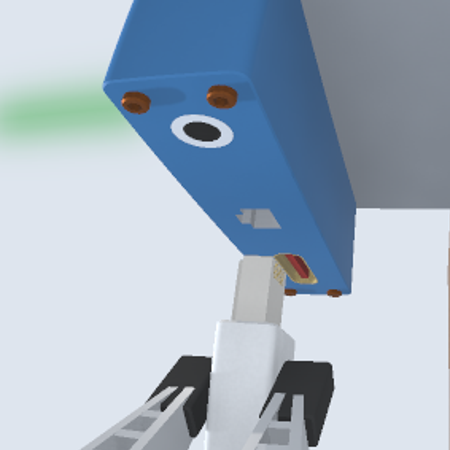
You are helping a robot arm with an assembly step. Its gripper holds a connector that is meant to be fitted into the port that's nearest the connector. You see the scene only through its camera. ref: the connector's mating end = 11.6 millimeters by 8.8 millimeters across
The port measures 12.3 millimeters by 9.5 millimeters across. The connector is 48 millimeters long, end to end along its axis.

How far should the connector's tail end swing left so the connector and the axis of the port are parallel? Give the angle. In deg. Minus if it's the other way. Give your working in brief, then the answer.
Tip at [265, 264]
30 mm back along its center line: [251, 399]
If it were straight, that would be at [255, 400]
The difference has a component of 4.0 px left
At about 4.71 px/mm, that's 4.0 / 4.71 = 0.8 mm
Its tail end leans asin(0.8 / 30) = 2° that way, so its tip points right
Final answer: -2
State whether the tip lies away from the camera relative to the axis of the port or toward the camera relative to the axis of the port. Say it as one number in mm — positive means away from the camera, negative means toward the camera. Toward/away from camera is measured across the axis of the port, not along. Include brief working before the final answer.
Tip at [265, 264], port at [261, 219]
Gap along the axis ≈ 13.0 mm
Pushed straight in, it lands at [272, 209]
Its miss has a component of 10.3 px toward the camera
Scale that way ≈ 1.58 px/mm
Offset = 10.3 / 1.58 = 6.5 mm
Final answer: -6.5
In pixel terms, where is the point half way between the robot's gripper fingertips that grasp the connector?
[255, 373]
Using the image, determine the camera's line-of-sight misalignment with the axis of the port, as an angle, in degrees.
69
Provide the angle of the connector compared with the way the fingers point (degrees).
50
